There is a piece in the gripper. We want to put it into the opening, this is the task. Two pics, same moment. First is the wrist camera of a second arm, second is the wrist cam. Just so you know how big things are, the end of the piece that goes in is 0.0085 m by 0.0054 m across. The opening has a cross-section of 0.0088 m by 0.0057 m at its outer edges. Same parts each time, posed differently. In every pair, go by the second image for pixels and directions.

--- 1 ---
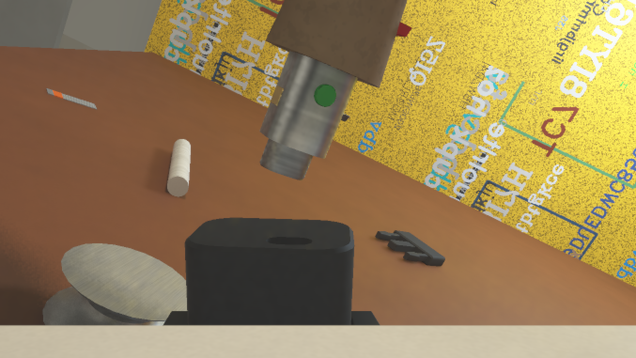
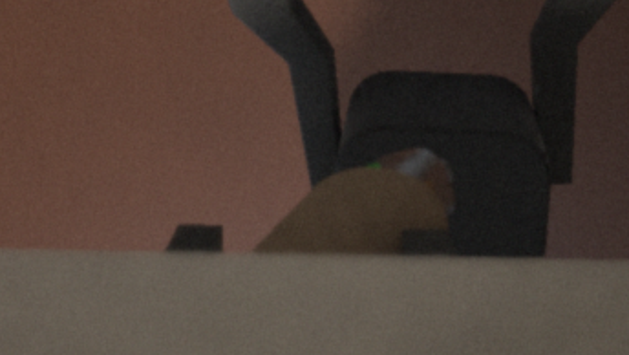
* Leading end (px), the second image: [425, 176]
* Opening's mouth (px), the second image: [415, 168]
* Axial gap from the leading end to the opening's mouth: 13.4 mm

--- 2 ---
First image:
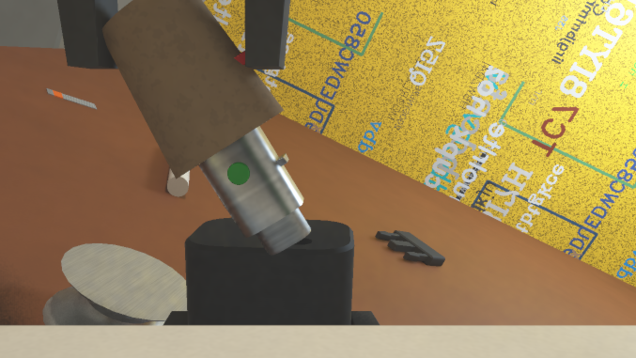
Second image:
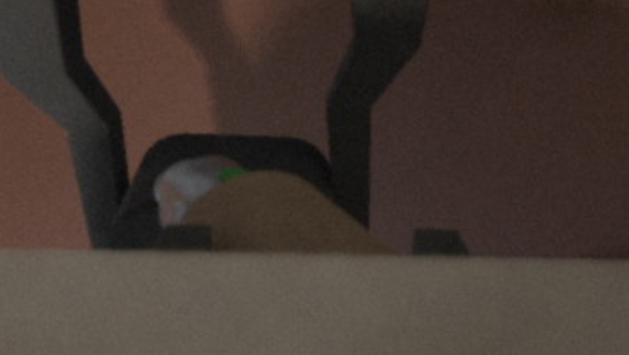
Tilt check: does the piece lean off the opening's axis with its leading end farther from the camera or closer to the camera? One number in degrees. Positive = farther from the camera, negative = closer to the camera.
10.8
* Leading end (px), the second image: [182, 184]
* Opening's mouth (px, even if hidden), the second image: [191, 247]
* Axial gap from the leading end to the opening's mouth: 2.3 mm

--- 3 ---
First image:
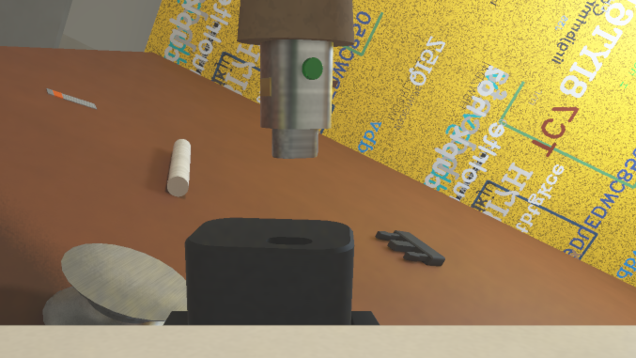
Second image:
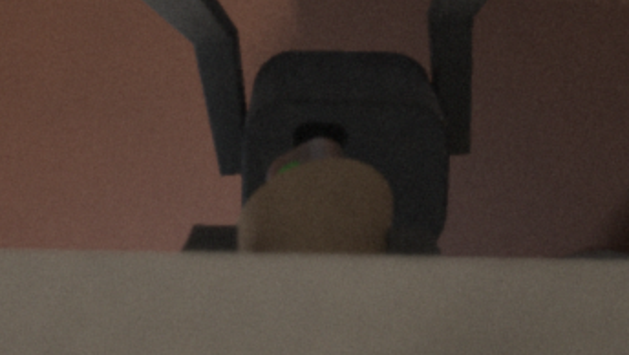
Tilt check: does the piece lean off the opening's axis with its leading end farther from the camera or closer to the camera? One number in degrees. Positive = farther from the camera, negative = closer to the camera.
-0.7
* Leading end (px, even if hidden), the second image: [313, 166]
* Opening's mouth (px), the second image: [320, 139]
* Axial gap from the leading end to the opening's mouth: 15.8 mm

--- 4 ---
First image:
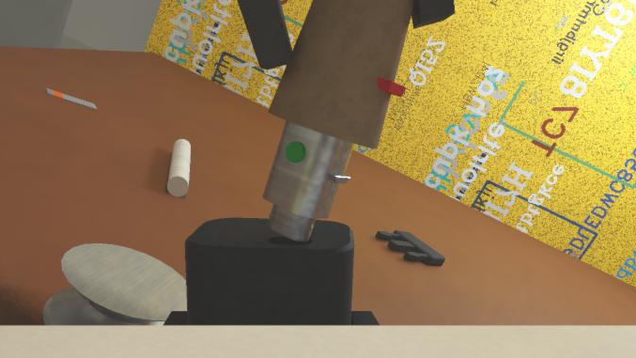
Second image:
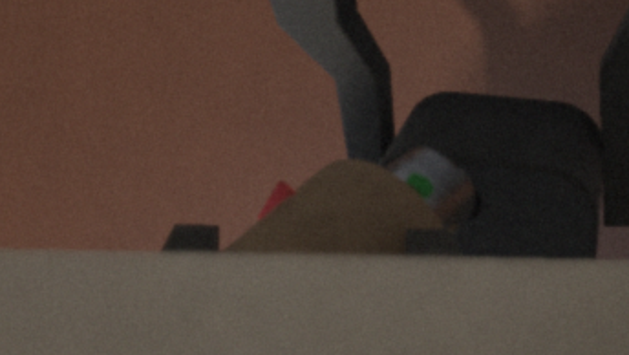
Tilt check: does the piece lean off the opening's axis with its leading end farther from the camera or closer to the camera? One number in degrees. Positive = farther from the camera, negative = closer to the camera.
-5.8
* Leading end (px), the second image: [449, 180]
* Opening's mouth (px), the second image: [450, 200]
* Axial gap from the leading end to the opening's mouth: 2.4 mm

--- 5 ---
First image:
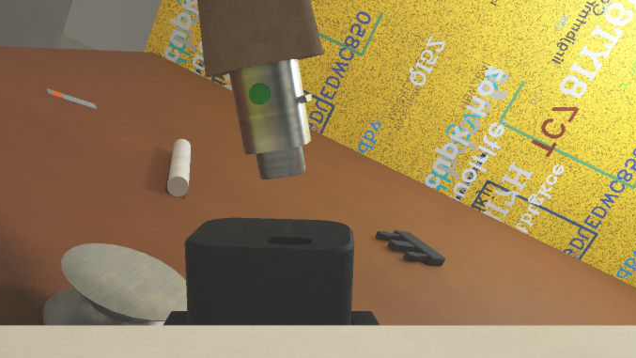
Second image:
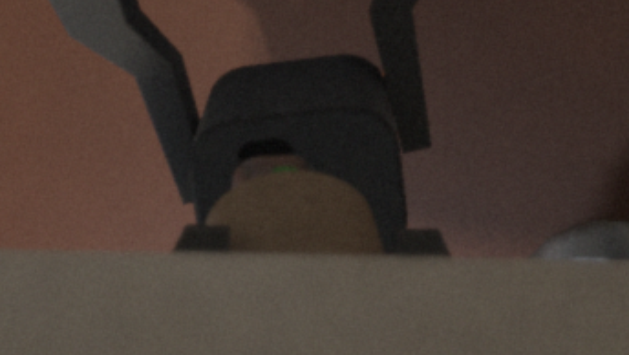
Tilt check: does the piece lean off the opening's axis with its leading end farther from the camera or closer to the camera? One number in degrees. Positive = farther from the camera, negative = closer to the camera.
4.5
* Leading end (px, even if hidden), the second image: [269, 181]
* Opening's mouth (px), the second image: [266, 157]
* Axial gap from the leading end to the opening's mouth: 12.4 mm
